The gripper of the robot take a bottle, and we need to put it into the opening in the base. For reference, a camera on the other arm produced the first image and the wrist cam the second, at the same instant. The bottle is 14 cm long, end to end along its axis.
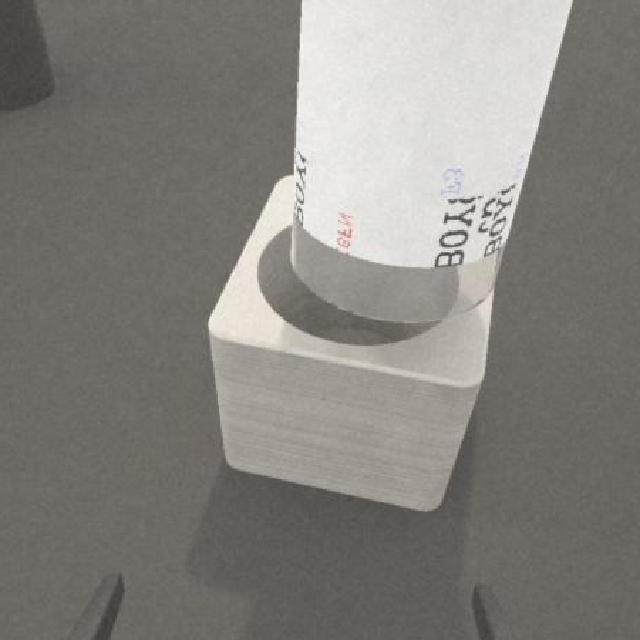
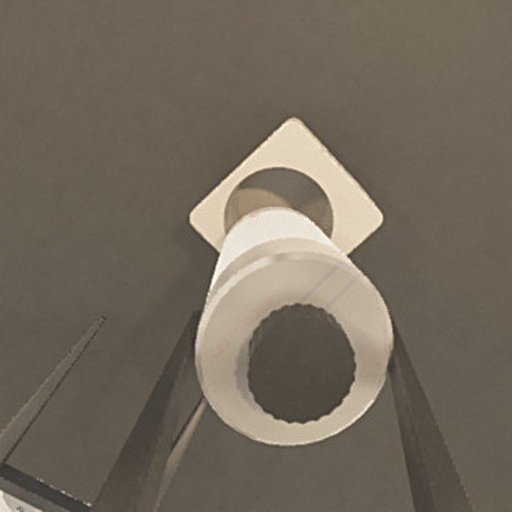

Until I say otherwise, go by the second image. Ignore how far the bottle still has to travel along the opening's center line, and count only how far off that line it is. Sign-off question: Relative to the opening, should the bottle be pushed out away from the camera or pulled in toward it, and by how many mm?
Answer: In toward the camera, 18.8 mm

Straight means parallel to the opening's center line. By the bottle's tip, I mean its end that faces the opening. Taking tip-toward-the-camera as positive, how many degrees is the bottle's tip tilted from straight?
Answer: -7.7 degrees

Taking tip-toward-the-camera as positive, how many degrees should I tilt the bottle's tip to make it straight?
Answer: 7.7 degrees

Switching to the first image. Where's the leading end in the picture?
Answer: [392, 266]

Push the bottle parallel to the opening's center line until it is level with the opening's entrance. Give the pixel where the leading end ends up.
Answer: [386, 305]

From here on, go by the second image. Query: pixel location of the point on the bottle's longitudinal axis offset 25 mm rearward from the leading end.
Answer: [277, 269]

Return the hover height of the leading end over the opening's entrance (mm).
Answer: 16.7

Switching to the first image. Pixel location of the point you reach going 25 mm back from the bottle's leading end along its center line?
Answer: [403, 192]

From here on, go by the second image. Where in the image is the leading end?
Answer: [274, 258]

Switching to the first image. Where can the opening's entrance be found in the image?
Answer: [358, 271]

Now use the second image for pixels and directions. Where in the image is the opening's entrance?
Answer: [278, 221]

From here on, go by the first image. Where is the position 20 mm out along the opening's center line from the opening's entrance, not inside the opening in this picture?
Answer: [363, 224]

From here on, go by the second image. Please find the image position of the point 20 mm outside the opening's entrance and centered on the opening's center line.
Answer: [277, 230]

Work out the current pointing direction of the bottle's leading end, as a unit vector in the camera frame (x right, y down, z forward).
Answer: [-0.15, -0.07, 0.99]

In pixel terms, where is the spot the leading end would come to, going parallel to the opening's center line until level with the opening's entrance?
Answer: [276, 249]

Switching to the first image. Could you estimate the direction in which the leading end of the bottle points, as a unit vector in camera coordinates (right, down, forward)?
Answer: [-0.08, 0.76, 0.65]

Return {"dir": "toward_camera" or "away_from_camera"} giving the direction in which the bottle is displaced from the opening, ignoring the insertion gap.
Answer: {"dir": "toward_camera"}

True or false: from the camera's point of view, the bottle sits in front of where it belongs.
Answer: True
